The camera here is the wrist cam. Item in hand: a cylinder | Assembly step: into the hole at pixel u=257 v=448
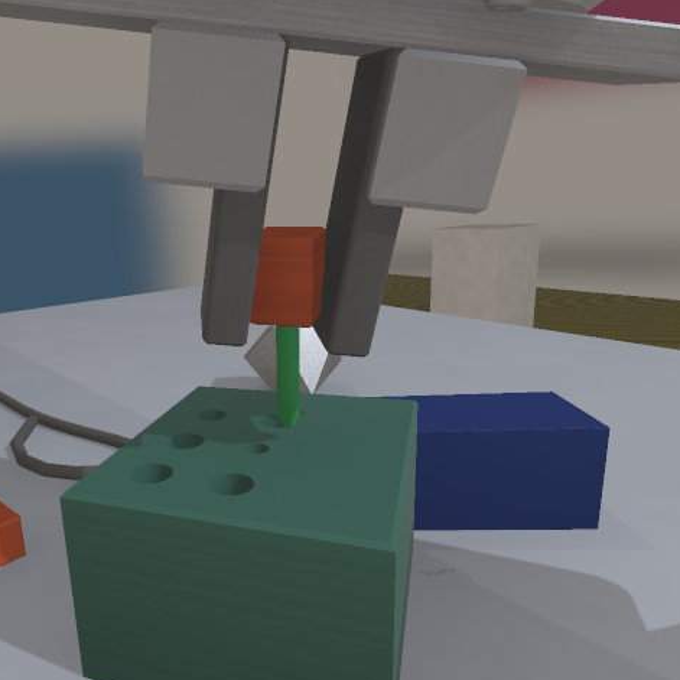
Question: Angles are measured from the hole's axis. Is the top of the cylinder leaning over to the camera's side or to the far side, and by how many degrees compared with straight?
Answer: To the camera's side, 7 degrees.
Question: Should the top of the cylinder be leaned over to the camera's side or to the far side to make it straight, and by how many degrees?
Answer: To the far side, 7 degrees.
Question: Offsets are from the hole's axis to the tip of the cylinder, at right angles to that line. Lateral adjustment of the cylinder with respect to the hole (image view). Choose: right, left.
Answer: Left
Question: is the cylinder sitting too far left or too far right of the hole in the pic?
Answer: too far right
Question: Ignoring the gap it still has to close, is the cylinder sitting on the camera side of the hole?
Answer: No
